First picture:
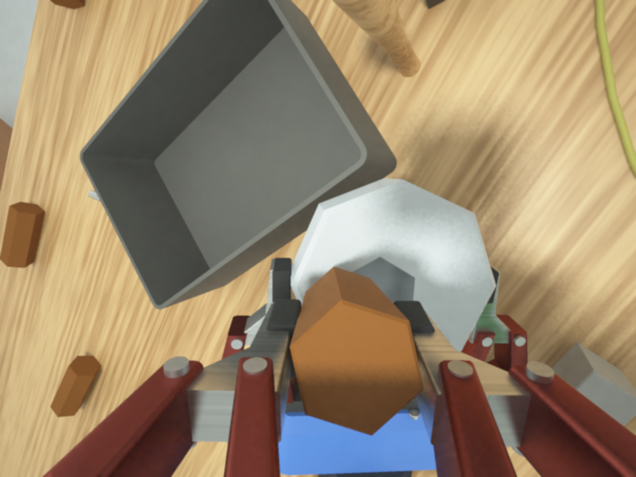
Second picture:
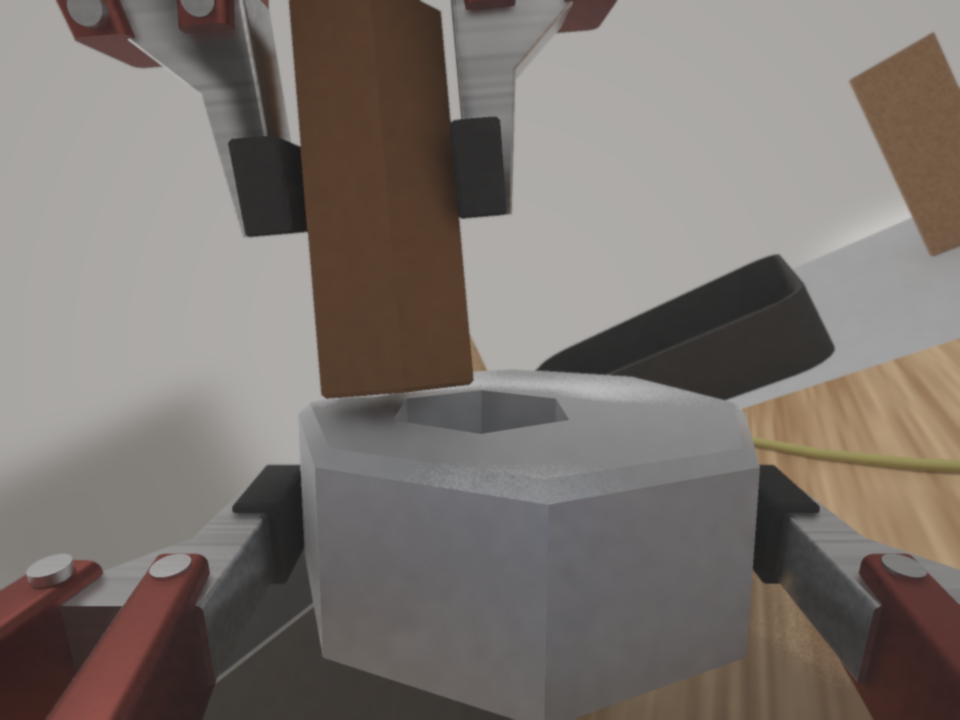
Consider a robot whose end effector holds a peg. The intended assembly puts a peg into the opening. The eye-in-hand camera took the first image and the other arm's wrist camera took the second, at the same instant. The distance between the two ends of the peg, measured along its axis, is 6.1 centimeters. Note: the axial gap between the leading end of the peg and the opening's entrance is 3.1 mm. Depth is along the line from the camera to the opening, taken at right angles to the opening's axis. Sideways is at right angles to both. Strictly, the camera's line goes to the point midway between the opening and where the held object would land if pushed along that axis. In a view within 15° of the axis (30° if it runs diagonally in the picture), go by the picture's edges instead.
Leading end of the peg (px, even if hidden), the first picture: (341, 302)
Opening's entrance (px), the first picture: (377, 297)
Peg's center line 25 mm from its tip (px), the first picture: (345, 320)
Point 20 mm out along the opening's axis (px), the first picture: (392, 320)
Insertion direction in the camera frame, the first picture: [-0.08, -0.18, 0.98]
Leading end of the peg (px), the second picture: (397, 390)
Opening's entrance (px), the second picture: (481, 408)
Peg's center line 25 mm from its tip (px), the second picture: (384, 240)
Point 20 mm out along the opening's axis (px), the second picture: (481, 287)
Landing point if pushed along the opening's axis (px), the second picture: (397, 409)
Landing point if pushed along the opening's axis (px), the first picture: (340, 299)

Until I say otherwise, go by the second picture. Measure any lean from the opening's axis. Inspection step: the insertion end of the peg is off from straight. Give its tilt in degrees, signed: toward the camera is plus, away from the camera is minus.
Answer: 9°

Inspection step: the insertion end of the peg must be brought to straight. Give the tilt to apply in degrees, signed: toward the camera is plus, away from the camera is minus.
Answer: -9°

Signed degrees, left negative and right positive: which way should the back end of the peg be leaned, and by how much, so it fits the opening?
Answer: +4°

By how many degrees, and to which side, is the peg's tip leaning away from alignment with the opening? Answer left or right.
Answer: 4 degrees, right

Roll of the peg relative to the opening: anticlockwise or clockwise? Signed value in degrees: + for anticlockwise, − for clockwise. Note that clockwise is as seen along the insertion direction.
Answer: 14

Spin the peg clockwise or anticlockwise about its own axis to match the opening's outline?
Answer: Clockwise

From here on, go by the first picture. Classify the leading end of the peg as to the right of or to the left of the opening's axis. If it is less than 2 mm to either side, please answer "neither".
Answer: Left
